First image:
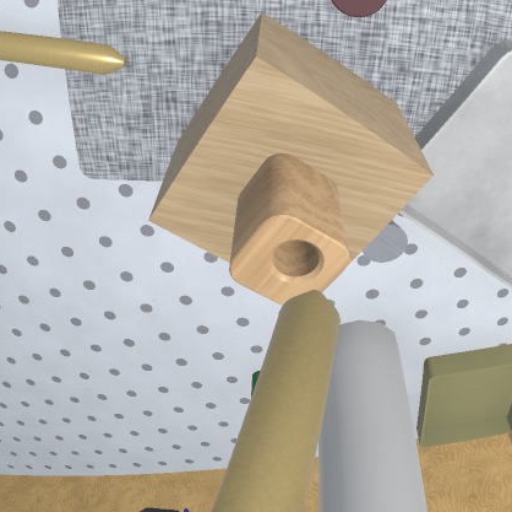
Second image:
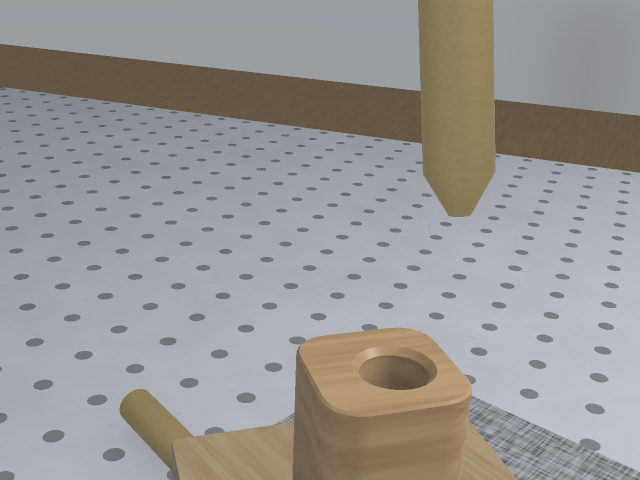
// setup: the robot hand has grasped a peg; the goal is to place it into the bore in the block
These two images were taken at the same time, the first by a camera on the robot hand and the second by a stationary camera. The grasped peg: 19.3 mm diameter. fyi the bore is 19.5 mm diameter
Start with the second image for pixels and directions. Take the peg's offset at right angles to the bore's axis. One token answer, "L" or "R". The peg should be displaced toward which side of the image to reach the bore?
L

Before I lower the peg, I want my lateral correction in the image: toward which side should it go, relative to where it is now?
The left.

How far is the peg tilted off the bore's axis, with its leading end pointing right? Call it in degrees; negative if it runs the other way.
7

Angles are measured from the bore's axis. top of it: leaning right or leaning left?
left

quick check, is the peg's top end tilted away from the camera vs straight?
yes

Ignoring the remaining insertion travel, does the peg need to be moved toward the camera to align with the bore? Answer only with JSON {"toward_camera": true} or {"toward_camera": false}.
{"toward_camera": true}

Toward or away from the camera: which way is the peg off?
Away from the camera

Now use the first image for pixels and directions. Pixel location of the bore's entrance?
[296, 262]

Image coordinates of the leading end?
[315, 297]

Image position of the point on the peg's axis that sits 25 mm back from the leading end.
[302, 348]

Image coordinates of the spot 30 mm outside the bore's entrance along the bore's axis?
[297, 313]

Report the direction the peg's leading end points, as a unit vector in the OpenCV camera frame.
[0.25, -0.47, 0.85]

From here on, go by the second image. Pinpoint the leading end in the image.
[459, 215]

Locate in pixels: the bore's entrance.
[394, 366]

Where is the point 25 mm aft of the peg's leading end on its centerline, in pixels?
[457, 122]

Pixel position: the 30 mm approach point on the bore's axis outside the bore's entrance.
[402, 267]

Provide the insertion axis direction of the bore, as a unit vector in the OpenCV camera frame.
[-0.04, 0.93, 0.37]

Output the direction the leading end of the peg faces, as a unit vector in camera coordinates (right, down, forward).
[0.05, 0.98, 0.17]

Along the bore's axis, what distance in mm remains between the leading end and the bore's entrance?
41.0 mm

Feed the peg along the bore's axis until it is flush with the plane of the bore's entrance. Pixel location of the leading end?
[445, 347]

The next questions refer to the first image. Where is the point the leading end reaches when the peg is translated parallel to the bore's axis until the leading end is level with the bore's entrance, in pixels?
[309, 224]

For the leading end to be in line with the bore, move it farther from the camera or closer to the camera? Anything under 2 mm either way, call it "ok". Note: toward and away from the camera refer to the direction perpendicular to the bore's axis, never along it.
farther
